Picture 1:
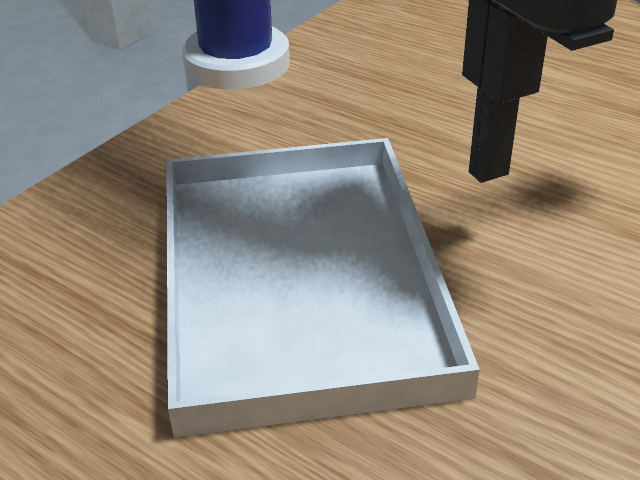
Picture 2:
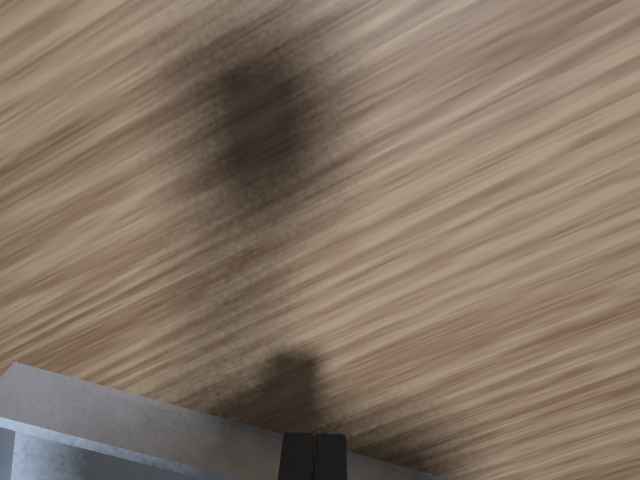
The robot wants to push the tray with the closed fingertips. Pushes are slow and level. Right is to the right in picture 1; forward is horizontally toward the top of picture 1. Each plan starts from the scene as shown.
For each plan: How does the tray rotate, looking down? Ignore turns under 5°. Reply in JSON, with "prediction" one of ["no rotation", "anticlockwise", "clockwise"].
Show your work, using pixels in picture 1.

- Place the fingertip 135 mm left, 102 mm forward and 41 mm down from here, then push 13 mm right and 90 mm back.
Center of mass: [299, 269]
Path: [272, 144] to [286, 219]
Looking along the push, its line passes 2 mm right of the center of mass.
That leaves almost no lever to turn it.
Answer: {"prediction": "no rotation"}

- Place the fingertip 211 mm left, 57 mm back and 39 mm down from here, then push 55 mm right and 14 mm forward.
Center of mass: [299, 269]
Path: [127, 292] to [226, 274]
Looking along the push, its line passes 3 mm left of the center of mass.
That leaves almost no lever to turn it.
Answer: {"prediction": "no rotation"}

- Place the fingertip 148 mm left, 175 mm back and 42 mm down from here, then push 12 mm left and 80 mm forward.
Center of mass: [299, 269]
Path: [217, 468] to [209, 343]
Looking along the push, its line passes 56 mm left of the center of mass.
Pushing on the left turns it clockwise.
Answer: {"prediction": "clockwise"}

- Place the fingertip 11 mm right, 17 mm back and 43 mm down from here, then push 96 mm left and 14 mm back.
Center of mass: [299, 269]
Path: [503, 246] to [346, 263]
The line of the push goes through the center of mass.
That leaves almost no lever to turn it.
Answer: {"prediction": "no rotation"}

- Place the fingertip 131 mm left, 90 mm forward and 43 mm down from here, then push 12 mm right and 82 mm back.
Center of mass: [299, 269]
Path: [277, 155] to [291, 225]
The line of the push goes through the center of mass.
That leaves almost no lever to turn it.
Answer: {"prediction": "no rotation"}

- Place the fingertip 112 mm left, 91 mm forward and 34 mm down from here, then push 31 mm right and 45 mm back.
Center of mass: [299, 269]
Path: [303, 143] to [349, 178]
Looking along the push, its line passes 72 mm left of the center of mass.
Pushing on the left turns it clockwise.
Answer: {"prediction": "clockwise"}
